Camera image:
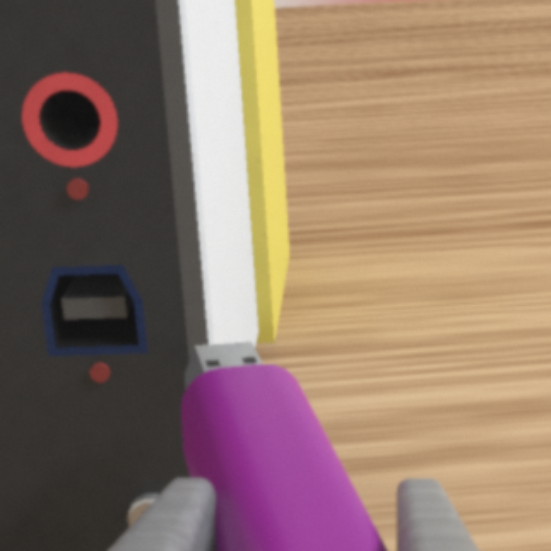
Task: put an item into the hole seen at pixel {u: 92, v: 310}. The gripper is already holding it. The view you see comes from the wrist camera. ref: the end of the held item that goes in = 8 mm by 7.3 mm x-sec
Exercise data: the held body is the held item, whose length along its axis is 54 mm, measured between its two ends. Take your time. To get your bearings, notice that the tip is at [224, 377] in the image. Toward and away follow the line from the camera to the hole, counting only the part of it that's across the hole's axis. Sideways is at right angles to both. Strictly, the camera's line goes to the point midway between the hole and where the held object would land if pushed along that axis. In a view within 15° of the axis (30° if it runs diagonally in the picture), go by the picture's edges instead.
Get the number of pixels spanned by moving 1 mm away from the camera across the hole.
9.0
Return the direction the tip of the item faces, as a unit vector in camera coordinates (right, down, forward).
[-0.23, -0.35, 0.91]
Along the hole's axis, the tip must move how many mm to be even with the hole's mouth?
5.3 mm
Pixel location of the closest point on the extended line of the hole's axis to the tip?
[83, 330]
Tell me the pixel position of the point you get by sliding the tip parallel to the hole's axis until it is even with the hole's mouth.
[229, 356]
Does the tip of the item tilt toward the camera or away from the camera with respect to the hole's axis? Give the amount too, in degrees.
8° away
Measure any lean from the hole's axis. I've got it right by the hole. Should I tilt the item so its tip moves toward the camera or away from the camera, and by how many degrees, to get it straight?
Tip toward the camera, 8°
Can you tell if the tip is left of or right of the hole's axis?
Right
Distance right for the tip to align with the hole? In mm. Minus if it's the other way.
-14.6
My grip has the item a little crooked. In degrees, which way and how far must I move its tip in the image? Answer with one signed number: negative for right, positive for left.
-11°
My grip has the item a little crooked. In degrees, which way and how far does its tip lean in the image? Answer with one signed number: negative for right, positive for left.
11°
